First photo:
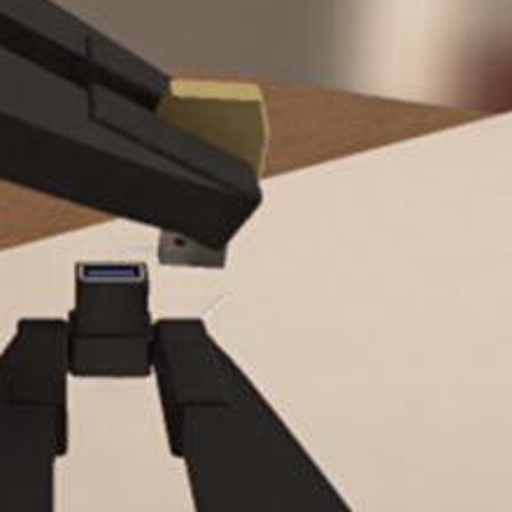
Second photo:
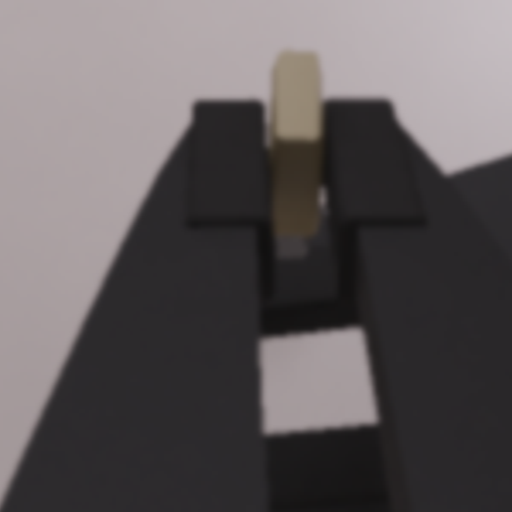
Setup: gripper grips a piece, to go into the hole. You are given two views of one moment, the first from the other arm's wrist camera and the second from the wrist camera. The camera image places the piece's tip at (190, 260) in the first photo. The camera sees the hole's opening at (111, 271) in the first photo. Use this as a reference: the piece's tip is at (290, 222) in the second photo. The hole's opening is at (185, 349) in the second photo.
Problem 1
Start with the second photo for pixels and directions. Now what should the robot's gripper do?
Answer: Tilt the piece's rear end 6° left, pivoting on its leading end. Turn it 3° counterclockwise, as seen from its rear end. Move the piece 21 mm left and 9 mm to the near side. Then push it straight in.
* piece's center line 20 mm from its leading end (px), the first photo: (204, 168)
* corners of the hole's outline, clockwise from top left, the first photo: (82, 265), (139, 265), (141, 278), (82, 278)
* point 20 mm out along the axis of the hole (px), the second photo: (167, 297)
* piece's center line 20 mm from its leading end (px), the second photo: (294, 152)
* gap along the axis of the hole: 15 mm
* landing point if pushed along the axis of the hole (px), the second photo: (296, 263)
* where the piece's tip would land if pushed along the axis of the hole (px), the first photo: (185, 326)
